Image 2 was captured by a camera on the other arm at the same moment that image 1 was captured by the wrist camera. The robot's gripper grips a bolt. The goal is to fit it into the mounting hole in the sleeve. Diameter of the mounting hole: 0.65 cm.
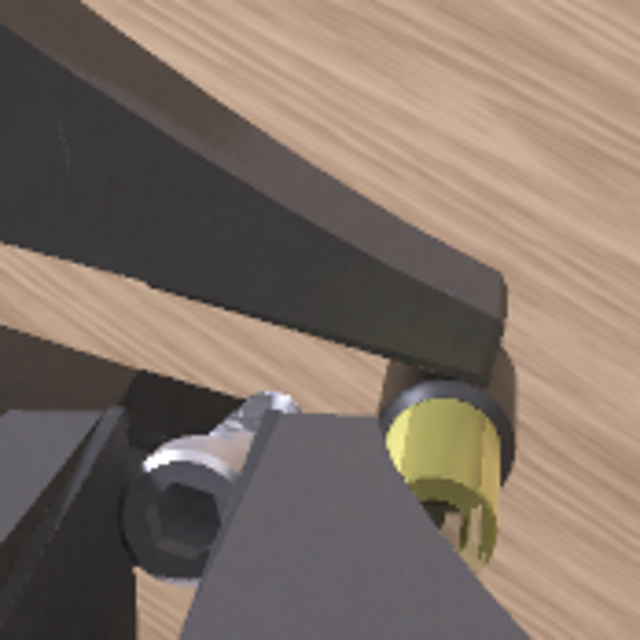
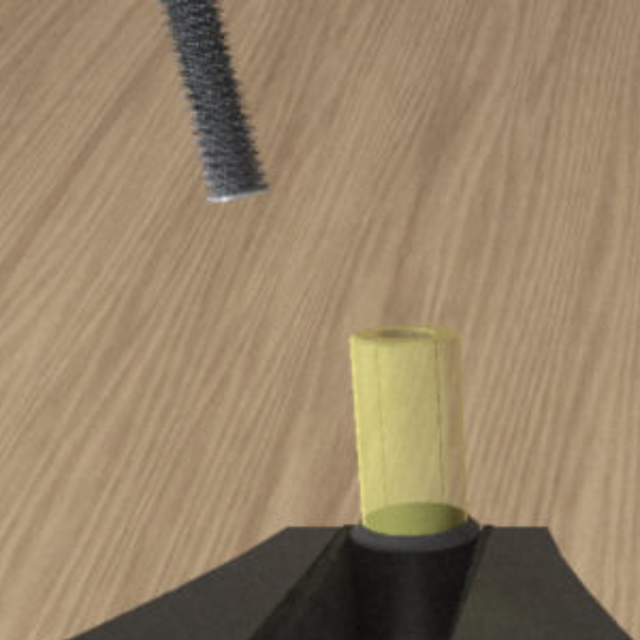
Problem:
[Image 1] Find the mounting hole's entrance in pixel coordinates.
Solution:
(433, 532)
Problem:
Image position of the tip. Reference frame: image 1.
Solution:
(271, 425)
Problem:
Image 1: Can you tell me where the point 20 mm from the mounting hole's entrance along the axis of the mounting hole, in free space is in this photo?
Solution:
(422, 626)
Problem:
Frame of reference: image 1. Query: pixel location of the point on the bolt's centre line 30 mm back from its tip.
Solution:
(196, 507)
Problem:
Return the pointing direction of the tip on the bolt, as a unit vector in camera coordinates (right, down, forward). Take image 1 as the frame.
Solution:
[0.04, -0.16, 0.99]
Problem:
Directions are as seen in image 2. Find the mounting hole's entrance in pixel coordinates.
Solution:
(405, 333)
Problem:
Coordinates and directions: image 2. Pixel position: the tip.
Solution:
(239, 196)
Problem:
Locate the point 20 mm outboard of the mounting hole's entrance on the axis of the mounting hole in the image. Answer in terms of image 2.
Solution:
(394, 137)
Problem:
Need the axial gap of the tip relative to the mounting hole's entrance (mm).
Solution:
15.2 mm
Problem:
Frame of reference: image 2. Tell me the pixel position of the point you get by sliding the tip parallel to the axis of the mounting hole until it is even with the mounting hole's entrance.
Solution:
(255, 363)
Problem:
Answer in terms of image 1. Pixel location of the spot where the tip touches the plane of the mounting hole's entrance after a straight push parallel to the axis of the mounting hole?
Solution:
(292, 367)
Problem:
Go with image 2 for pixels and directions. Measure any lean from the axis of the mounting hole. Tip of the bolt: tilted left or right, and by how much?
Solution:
Right by 9°
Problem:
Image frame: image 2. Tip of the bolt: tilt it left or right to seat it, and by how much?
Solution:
Left by 9°
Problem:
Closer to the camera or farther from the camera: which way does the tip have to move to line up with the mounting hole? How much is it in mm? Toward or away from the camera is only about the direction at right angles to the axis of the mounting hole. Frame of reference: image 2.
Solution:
farther, 13.5 mm
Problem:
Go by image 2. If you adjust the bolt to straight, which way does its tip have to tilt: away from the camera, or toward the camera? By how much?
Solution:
Toward the camera, 3 degrees
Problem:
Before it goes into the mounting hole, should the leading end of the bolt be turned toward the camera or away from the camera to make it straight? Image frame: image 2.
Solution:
toward
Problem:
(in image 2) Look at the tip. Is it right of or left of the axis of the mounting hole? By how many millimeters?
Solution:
left, 14.9 mm
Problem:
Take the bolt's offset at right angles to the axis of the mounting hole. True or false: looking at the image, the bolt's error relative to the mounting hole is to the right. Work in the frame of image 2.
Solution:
False
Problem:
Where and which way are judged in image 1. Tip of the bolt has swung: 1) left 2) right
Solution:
2
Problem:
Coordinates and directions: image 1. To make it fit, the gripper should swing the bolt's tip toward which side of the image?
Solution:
Left
